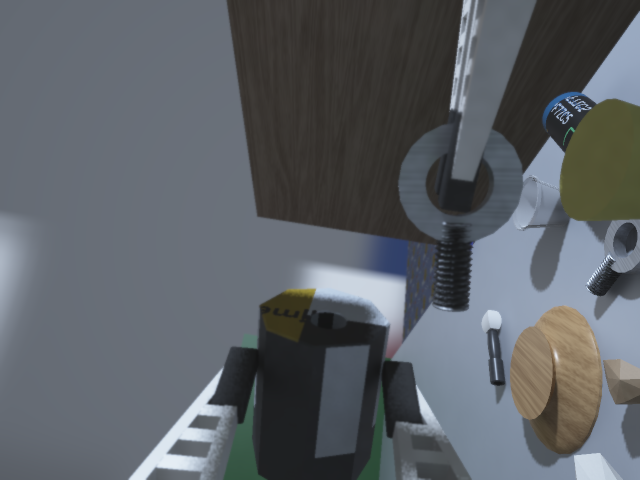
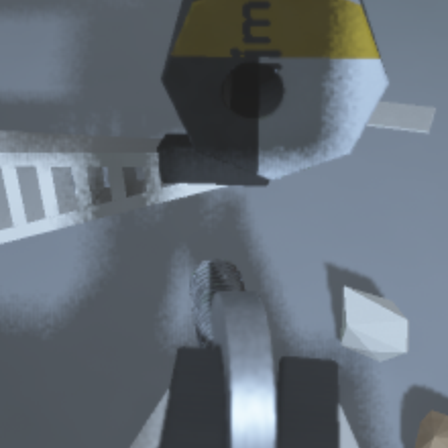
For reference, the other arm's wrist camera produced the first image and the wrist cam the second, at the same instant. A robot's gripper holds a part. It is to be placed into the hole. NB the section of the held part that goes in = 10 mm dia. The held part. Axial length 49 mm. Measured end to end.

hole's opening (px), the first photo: [328, 319]
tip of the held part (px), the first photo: [450, 307]
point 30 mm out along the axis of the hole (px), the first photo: [338, 223]
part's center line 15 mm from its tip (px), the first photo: [453, 252]
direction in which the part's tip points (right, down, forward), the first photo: [-0.02, 0.99, 0.13]
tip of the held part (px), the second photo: [215, 280]
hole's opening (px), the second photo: [253, 91]
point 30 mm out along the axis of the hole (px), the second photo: [250, 172]
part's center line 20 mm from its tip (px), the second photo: [228, 343]
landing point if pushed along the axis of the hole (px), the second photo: [218, 244]
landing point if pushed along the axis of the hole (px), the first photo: [442, 346]

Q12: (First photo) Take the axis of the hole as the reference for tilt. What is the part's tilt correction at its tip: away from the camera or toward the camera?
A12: The tip needs 9° away from the camera.

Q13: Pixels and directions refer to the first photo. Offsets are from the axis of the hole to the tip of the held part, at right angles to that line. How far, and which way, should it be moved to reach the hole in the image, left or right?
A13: 33.4 mm left

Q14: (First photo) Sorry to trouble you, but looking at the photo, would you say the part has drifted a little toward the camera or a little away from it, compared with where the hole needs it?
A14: toward

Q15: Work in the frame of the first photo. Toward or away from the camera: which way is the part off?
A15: Toward the camera

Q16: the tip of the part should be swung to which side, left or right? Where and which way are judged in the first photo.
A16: left

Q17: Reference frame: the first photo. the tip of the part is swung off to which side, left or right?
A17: right

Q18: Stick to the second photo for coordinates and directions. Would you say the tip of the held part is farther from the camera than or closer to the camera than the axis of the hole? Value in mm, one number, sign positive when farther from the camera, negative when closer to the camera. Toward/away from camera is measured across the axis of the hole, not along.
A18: +33.3

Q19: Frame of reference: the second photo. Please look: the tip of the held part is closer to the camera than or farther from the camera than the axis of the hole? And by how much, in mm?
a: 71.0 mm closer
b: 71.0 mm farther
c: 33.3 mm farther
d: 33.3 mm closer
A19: c
